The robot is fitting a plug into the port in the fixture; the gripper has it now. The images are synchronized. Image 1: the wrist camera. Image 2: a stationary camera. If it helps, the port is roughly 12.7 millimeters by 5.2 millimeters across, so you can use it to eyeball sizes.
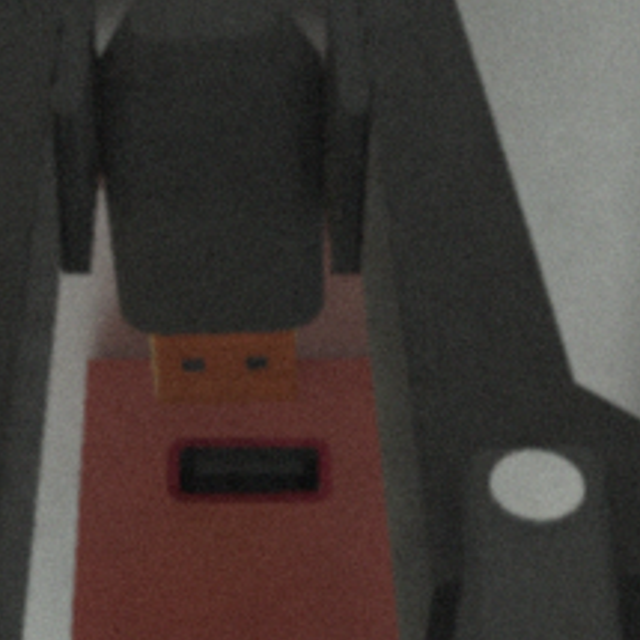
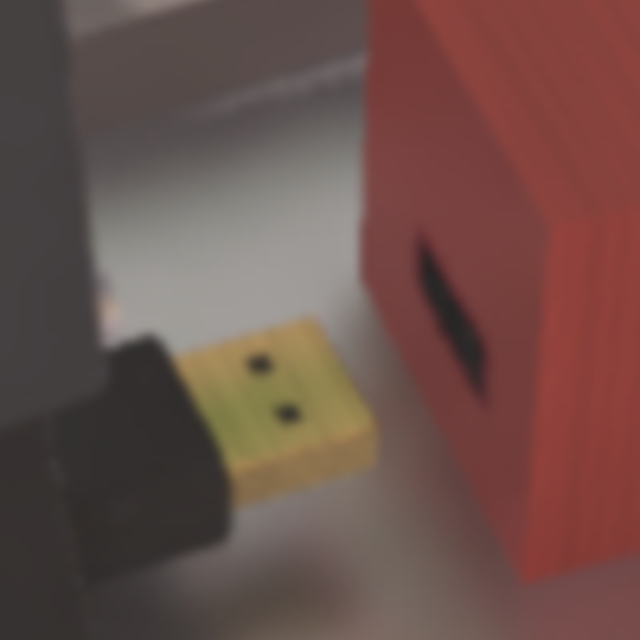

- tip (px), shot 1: [227, 385]
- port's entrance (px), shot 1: [249, 470]
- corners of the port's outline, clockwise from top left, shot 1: [178, 446], [318, 446], [321, 493], [178, 493]
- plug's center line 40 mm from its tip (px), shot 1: [204, 29]
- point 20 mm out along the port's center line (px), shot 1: [253, 327]
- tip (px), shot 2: [345, 389]
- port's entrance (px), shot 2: [451, 315]
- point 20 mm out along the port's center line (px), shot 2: [194, 380]
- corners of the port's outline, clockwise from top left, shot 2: [421, 232], [486, 349], [482, 400], [418, 282]
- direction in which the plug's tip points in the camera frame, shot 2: [0.92, -0.22, 0.32]
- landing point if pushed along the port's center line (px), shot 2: [460, 360]
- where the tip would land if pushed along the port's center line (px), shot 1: [226, 446]
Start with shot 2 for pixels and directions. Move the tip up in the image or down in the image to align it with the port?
up
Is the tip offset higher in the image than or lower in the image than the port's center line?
lower
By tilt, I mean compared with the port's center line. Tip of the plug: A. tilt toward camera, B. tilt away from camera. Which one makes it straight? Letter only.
A
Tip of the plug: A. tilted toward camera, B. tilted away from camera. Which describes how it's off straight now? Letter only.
B
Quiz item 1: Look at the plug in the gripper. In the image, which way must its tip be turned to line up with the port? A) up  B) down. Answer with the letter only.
B
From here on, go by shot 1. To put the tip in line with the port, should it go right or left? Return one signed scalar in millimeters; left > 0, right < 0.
-2.1
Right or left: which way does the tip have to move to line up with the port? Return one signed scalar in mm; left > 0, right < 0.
-2.1
